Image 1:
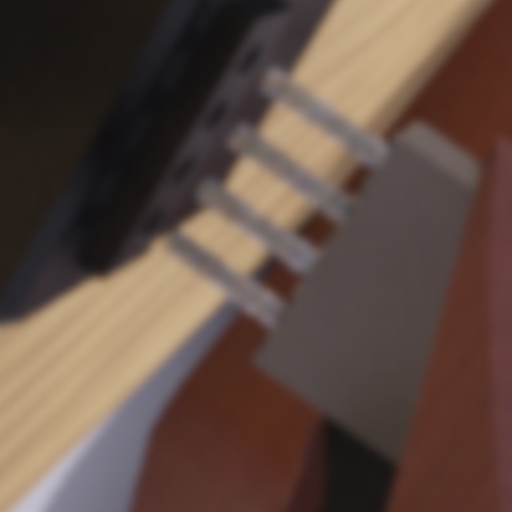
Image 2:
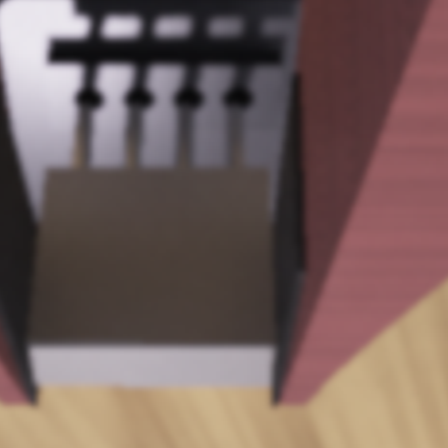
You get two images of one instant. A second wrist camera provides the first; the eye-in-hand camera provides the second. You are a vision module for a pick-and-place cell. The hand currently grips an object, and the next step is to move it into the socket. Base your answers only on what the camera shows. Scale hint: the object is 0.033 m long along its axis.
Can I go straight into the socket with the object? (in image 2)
Yes. It's lined up and straight, so guide it straight in.
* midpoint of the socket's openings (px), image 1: (200, 143)
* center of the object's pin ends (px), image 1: (218, 160)
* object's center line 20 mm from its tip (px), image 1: (435, 311)
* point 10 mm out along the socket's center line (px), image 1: (309, 218)
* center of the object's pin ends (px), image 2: (160, 112)
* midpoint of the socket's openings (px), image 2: (163, 99)
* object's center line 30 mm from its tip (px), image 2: (152, 343)
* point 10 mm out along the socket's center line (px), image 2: (162, 168)
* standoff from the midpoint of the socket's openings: 2 mm
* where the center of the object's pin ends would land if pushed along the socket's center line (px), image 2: (160, 100)
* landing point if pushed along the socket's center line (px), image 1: (199, 146)
